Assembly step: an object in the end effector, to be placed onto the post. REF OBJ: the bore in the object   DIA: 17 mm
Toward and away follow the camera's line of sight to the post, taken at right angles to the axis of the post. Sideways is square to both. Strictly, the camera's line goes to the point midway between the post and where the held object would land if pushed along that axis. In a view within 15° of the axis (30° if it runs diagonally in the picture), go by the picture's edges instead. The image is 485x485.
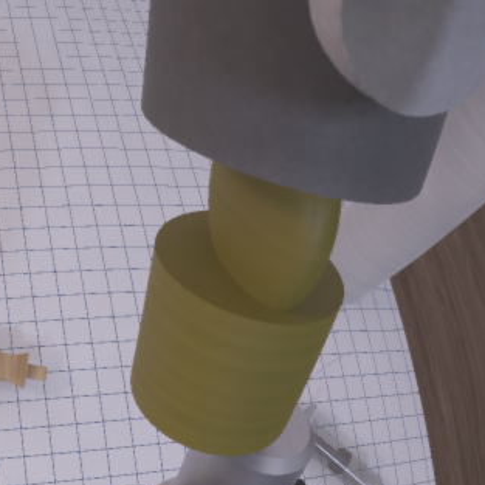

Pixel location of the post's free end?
(265, 418)
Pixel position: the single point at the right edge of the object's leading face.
(285, 425)
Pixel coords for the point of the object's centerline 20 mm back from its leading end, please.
(251, 260)
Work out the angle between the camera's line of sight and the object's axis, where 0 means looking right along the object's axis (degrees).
47
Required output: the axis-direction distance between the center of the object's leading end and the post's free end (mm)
4
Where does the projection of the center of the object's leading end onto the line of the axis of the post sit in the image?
(274, 398)
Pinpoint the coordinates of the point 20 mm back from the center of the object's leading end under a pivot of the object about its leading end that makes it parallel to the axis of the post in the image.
(257, 260)
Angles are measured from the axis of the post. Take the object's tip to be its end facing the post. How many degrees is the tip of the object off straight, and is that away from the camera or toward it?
2°, away from the camera
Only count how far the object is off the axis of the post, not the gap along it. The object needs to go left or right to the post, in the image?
Right
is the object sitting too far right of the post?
no
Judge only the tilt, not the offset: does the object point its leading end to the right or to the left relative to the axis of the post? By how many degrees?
1° right
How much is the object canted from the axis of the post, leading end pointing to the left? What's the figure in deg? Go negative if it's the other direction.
-1
